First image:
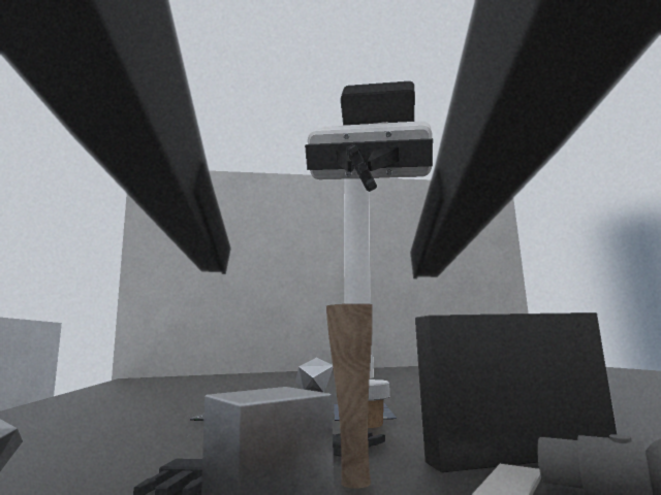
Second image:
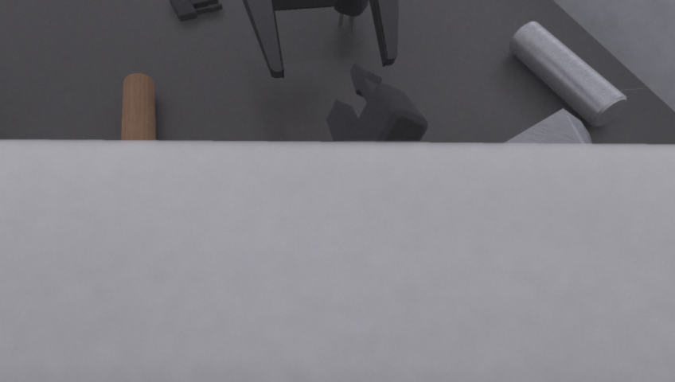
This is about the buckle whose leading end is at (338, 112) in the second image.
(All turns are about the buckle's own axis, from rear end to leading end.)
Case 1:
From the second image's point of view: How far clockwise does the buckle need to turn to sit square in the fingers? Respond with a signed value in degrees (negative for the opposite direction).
-27
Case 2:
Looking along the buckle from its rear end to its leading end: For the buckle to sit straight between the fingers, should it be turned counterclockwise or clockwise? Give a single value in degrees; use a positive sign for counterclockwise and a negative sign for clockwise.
27
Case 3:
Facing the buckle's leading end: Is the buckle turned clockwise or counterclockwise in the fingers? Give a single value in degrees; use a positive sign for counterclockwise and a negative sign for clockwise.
27
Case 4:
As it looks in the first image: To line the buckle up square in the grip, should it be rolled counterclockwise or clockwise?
clockwise
